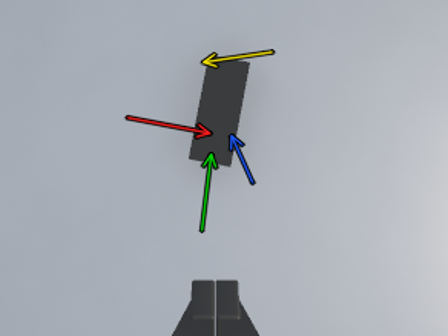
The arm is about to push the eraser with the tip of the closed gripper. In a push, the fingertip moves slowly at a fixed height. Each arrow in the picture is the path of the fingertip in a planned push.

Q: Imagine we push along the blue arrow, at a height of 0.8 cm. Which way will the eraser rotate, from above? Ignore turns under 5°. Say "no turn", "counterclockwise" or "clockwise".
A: clockwise
